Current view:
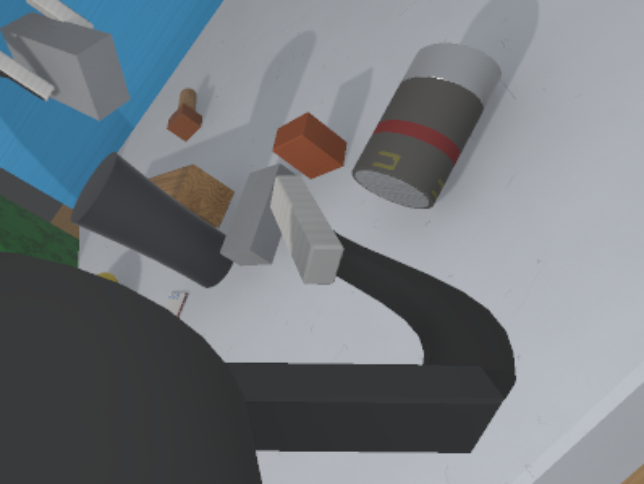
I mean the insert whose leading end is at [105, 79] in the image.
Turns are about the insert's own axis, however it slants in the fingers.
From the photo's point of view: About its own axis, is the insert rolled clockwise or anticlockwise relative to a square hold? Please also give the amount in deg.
Clockwise, 28°
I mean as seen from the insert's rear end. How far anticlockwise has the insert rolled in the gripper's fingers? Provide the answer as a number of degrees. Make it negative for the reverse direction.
28
